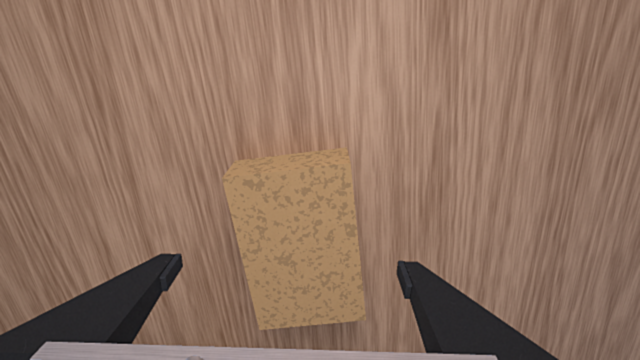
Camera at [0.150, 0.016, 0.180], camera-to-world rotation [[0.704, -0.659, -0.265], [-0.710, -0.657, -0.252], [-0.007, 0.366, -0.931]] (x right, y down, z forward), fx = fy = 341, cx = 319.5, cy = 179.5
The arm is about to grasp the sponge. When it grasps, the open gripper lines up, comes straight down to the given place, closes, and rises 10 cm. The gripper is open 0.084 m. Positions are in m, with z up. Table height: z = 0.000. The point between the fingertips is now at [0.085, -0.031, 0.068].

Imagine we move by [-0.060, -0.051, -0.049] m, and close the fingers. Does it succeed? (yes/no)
no
